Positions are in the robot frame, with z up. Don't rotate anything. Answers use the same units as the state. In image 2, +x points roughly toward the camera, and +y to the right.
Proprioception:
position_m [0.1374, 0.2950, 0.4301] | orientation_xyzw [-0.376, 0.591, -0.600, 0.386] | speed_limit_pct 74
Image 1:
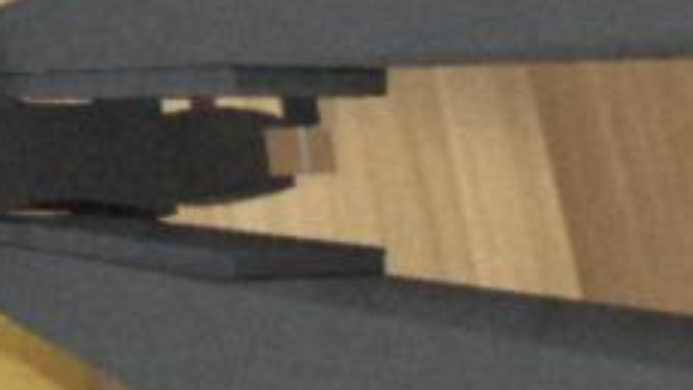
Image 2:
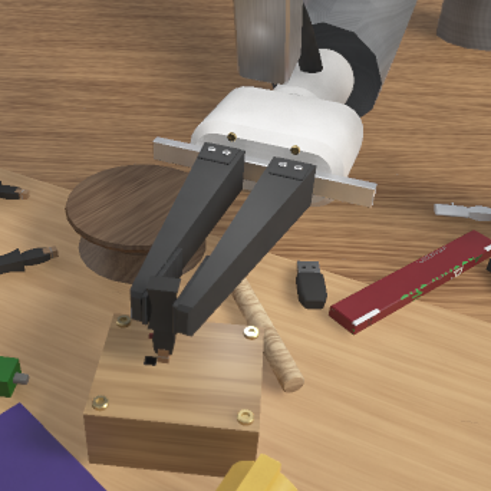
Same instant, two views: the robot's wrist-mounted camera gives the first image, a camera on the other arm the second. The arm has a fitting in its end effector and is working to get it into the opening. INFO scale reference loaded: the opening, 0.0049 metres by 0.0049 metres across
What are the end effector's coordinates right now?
[0.1374, 0.2950, 0.4301]
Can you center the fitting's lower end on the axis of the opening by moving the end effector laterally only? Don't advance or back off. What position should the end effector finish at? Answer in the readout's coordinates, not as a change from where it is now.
[0.1380, 0.2893, 0.4301]
